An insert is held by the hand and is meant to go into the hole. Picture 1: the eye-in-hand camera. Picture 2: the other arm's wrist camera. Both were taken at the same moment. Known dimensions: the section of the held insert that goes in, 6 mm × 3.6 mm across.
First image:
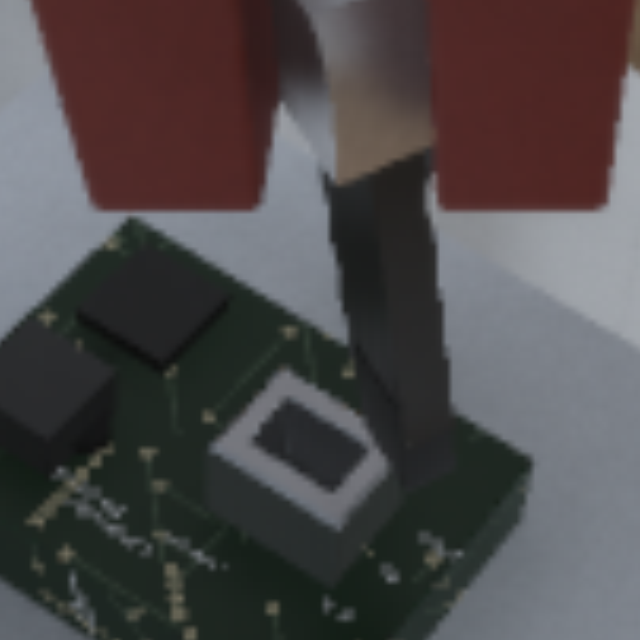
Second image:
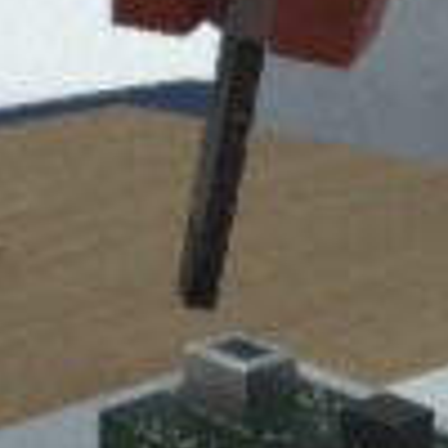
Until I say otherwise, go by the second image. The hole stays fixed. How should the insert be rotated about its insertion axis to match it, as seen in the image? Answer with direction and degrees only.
counterclockwise 28.6 degrees
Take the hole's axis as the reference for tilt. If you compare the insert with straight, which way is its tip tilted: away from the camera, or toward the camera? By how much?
Away from the camera, 2.3 degrees
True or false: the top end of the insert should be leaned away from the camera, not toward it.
True
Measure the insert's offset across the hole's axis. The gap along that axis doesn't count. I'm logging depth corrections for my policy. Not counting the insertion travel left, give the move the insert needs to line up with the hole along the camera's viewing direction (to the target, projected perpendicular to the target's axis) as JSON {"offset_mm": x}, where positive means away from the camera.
{"offset_mm": -4.6}
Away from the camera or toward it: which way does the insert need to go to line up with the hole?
toward
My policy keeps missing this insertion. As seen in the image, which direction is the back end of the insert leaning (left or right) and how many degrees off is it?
Right, 9.2 degrees
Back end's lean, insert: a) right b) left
a
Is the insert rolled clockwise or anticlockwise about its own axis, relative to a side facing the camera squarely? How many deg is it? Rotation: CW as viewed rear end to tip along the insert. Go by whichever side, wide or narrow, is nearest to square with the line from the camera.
Unclear from this view: probably between 7.0° clockwise and 35.0° anticlockwise. I'd look again from closer, or from another side.
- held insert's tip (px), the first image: (410, 449)
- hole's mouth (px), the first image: (309, 443)
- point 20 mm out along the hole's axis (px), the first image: (328, 253)
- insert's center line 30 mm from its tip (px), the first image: (367, 140)
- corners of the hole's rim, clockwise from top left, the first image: (288, 395), (370, 446), (331, 492), (248, 439)
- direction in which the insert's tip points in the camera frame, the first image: [0.02, 0.65, 0.76]
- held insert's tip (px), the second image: (195, 301)
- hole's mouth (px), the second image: (240, 348)
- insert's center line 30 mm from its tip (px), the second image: (240, 55)
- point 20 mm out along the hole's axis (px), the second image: (243, 181)
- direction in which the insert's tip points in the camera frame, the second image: [-0.20, 0.85, 0.48]
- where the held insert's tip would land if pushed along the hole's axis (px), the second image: (195, 335)
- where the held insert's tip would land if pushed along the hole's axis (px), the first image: (404, 487)
